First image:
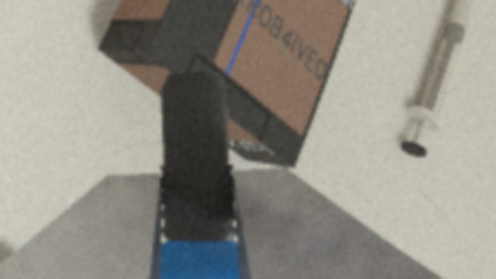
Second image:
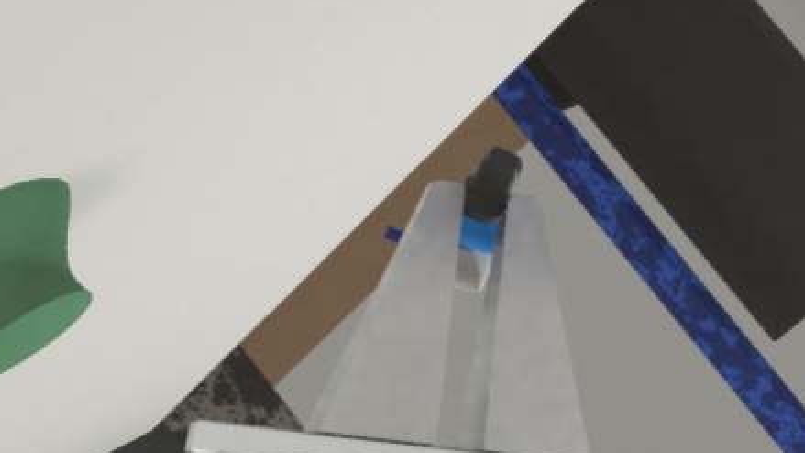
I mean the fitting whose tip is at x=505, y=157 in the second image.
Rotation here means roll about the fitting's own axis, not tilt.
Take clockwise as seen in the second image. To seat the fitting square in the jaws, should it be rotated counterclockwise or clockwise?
counterclockwise
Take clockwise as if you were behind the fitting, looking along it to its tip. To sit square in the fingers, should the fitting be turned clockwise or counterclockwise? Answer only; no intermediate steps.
clockwise
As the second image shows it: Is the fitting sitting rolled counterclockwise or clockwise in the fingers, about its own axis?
clockwise
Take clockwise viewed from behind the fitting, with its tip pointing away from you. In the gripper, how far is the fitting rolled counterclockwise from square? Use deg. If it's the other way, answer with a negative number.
17
